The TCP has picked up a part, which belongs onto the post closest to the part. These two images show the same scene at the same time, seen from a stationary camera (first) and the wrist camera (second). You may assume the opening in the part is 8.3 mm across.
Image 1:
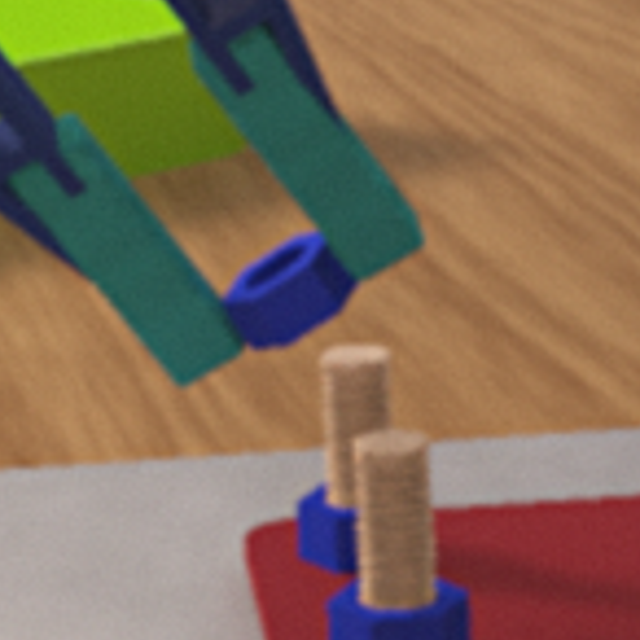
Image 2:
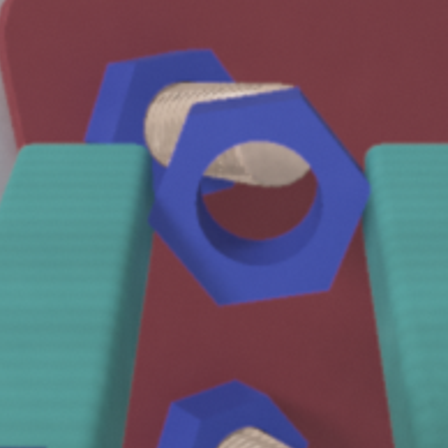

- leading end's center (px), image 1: (308, 316)
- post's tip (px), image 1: (355, 354)
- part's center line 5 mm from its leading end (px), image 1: (284, 279)
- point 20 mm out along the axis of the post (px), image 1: (348, 179)
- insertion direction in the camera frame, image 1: [0.04, 0.99, 0.12]
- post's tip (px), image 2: (280, 136)
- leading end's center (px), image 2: (259, 183)
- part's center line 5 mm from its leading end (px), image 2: (259, 198)
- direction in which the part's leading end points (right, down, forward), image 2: [0.00, -0.26, 0.97]
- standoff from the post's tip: 5 mm
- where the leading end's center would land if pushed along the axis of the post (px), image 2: (224, 177)
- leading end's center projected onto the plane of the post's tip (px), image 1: (310, 362)
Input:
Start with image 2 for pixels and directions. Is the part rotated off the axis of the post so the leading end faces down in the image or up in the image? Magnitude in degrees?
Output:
up, 10 deg
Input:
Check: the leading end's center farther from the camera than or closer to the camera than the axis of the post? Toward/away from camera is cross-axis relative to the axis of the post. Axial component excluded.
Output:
closer
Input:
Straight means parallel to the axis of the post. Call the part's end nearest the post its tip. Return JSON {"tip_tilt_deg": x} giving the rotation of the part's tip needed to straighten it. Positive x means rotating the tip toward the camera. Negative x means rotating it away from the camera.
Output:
{"tip_tilt_deg": 29}
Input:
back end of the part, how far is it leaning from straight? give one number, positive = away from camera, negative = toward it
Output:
-29°
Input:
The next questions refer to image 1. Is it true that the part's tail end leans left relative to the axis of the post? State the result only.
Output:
yes
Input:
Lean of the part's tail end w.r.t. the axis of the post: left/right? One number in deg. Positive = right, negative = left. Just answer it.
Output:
-30
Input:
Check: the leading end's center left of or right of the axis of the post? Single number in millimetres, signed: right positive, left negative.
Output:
-5
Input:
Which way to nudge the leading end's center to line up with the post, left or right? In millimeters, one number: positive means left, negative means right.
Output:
-5
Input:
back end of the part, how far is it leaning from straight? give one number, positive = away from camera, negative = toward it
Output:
-4°
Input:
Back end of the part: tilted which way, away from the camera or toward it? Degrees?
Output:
Toward the camera, 4°
